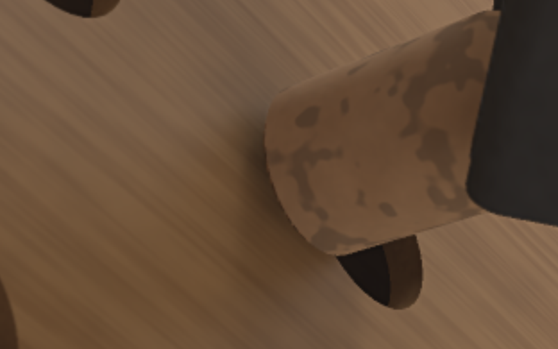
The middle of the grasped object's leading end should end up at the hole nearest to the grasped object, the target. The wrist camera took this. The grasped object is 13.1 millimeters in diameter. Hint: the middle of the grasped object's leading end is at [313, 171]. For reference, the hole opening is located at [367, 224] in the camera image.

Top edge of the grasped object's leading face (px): [284, 95]
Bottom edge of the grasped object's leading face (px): [343, 247]
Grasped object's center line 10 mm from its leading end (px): [428, 131]
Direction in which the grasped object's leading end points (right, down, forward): [-0.75, 0.31, 0.59]
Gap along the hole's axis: 1.0 mm
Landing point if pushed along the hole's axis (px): [302, 177]
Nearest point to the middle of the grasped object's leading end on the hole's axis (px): [378, 218]
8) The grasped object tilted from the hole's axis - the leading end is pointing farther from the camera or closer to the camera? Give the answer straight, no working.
Farther
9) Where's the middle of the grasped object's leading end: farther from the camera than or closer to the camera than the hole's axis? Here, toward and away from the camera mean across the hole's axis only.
Closer
